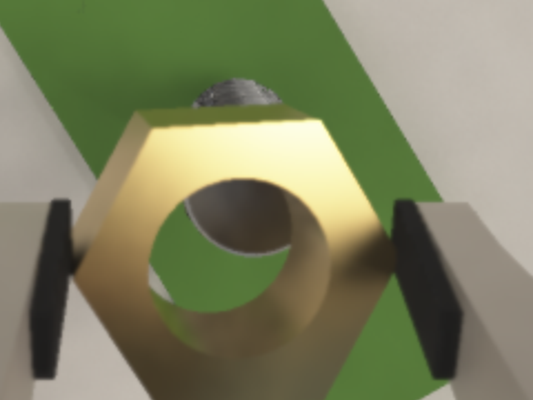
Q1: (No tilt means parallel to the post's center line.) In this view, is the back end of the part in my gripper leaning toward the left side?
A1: No
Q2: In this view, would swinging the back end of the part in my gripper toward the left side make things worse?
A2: No
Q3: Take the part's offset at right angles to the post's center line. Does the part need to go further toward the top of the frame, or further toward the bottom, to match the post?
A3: Further toward the top
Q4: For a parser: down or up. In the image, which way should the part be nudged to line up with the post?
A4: up
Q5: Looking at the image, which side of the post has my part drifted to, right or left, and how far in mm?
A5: Left, 5.8 mm
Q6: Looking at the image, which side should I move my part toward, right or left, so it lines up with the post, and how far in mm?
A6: Right, 5.8 mm
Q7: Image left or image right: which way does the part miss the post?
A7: Image left
